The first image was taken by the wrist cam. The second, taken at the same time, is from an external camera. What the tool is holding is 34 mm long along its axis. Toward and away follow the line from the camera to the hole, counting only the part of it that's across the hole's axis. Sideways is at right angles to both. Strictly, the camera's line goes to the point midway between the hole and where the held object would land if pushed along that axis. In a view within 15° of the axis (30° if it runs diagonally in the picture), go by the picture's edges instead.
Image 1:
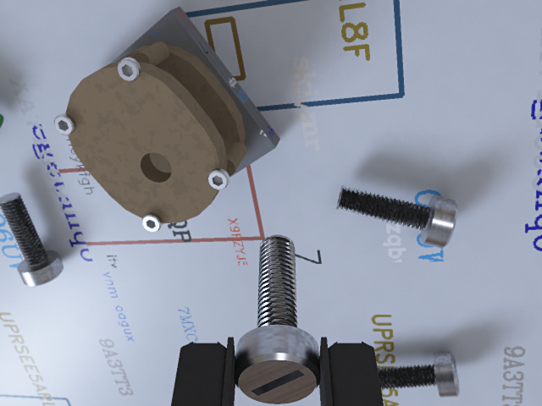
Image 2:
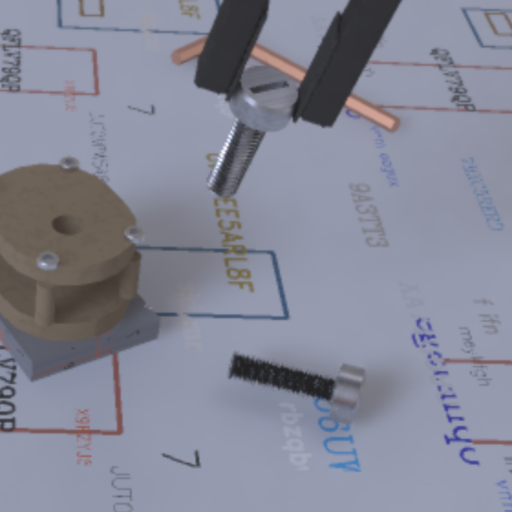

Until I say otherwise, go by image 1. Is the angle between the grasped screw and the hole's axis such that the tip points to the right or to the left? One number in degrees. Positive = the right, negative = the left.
-15.1
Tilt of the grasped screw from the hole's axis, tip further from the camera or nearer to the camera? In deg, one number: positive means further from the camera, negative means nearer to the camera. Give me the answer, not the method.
-2.8
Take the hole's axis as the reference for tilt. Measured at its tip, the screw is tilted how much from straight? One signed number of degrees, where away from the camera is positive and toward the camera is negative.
-2.8°
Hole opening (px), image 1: (155,167)
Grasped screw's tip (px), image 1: (277,246)
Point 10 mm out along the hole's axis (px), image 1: (140,184)
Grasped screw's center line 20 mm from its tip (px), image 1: (277,318)
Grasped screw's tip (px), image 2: (221,186)
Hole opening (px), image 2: (68,224)
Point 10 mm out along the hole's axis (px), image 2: (70,193)
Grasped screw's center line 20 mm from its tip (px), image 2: (248,130)
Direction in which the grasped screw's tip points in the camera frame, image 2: [-0.24, 0.60, 0.77]
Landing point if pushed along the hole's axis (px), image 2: (209,257)
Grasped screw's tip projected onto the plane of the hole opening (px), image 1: (294,200)
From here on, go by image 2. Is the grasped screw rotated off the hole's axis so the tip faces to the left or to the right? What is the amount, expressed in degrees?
Left, 11.1°
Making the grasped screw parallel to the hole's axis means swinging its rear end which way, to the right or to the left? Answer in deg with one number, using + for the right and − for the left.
-11.1
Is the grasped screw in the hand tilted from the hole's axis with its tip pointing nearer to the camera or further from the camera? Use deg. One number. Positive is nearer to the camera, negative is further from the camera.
-10.7
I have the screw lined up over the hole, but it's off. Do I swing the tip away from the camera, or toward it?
Toward the camera.
